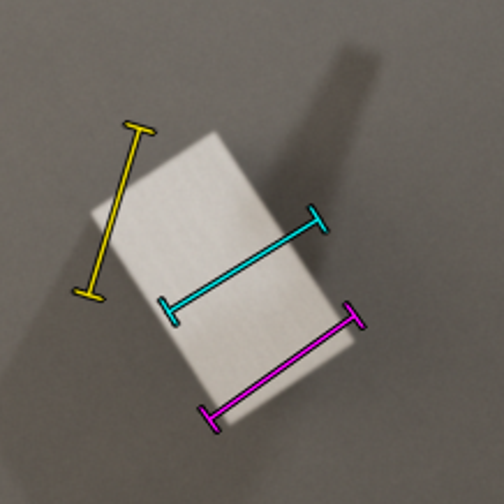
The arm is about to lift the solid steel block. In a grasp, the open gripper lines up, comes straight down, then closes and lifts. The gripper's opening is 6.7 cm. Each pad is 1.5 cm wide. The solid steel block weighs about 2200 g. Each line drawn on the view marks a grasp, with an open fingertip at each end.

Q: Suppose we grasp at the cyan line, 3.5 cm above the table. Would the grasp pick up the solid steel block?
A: No
